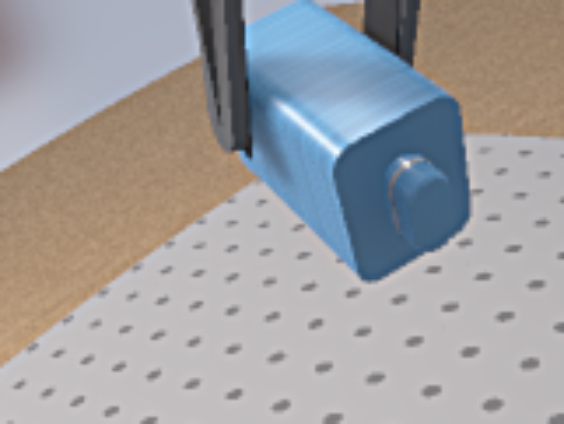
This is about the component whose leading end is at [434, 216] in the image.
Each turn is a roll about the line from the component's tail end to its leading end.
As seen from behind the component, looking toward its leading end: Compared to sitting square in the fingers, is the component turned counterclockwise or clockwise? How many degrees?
Clockwise, 12.8°
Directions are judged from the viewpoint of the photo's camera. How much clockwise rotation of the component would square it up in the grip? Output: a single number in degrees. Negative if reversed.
12.8
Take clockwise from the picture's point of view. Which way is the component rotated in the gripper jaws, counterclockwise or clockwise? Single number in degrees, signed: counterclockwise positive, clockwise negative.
12.8
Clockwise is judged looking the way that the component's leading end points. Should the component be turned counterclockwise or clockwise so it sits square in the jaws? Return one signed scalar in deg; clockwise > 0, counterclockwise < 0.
-12.8
